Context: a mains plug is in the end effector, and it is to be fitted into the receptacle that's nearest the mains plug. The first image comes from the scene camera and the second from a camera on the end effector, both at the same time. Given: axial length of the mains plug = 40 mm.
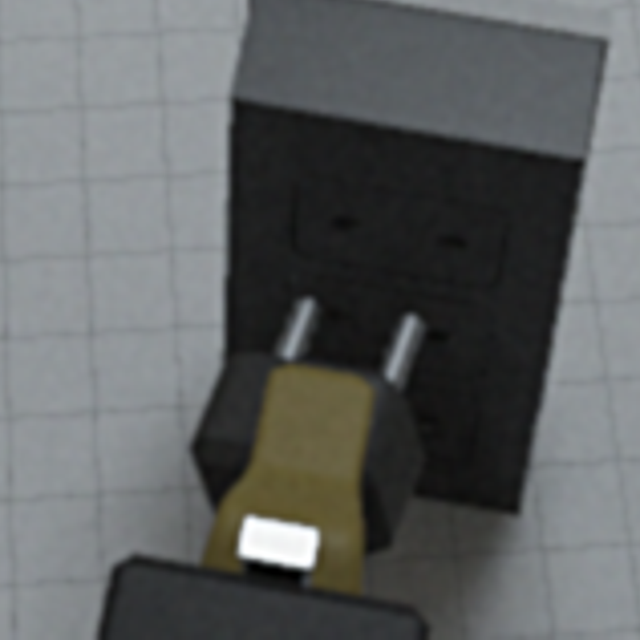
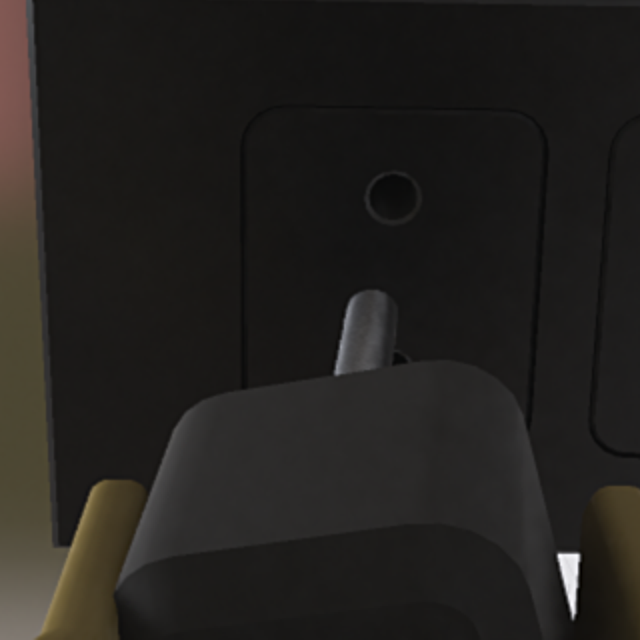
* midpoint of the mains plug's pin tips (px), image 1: (360, 313)
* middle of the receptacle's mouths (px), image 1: (398, 233)
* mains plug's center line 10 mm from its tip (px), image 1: (341, 360)
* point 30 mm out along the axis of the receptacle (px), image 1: (369, 390)
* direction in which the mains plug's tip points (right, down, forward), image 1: [0.32, -0.64, 0.70]
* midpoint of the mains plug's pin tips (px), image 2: (399, 398)
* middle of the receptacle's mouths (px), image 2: (390, 287)
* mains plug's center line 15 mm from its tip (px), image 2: (386, 511)
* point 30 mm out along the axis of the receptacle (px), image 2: (405, 434)
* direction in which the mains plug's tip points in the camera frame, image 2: [0.10, -0.40, 0.91]
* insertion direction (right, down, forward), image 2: [-0.01, -0.27, 0.96]
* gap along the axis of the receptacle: 16.1 mm
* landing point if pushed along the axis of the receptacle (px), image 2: (392, 324)
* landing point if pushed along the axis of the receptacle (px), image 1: (375, 230)
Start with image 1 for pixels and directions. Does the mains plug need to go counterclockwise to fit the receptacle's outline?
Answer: No
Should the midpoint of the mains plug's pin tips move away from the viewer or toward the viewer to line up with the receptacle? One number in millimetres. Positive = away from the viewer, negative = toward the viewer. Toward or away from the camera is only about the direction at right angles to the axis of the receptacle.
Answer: -0.4
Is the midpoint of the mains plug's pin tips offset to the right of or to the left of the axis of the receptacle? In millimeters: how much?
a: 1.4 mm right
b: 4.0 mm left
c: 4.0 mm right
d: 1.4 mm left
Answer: b
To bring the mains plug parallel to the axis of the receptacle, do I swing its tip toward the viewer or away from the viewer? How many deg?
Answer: toward, 6°
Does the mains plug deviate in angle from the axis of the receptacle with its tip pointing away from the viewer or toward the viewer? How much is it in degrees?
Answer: away, 6°
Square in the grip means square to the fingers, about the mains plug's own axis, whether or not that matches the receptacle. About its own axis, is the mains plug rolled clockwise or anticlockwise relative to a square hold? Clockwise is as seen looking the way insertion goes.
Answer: anticlockwise
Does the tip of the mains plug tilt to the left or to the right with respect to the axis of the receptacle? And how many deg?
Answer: right, 9°
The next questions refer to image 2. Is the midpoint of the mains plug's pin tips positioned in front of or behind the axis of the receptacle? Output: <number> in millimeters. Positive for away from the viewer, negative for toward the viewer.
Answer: 4.0
